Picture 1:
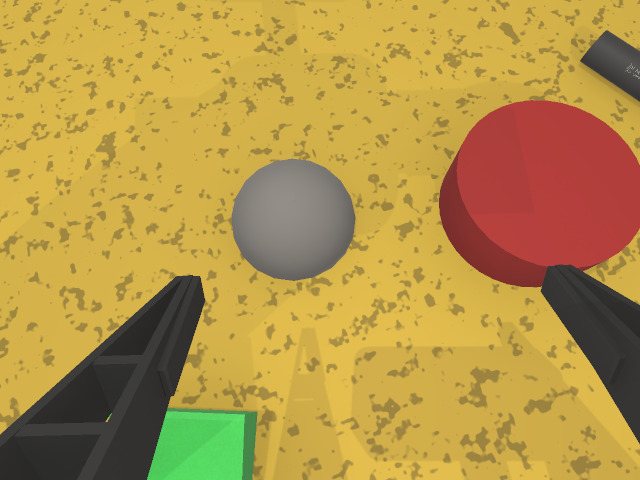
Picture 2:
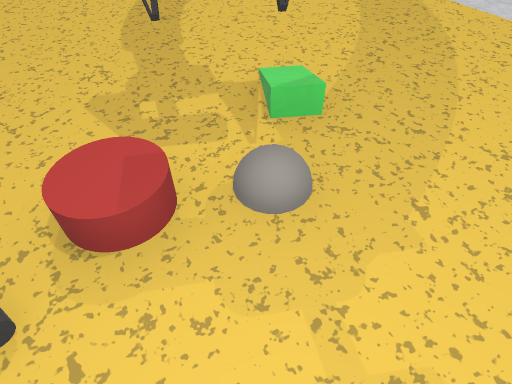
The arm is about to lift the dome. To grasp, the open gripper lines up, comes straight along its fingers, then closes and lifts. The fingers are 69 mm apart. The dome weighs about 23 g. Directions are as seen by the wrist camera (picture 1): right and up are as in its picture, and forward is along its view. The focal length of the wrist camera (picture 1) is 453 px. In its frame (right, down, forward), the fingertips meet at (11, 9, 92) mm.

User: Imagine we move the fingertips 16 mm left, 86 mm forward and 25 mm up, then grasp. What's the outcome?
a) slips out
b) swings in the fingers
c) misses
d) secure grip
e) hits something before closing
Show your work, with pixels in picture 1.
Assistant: Open fingertips: (217, 199) and (393, 194)
Their height above the table: 20 mm
Way in: clear.
The fingers overlap it by 11 mm from their tips.
They meet a corner or a slope.
That's too steep for friction to hold.
Answer: a
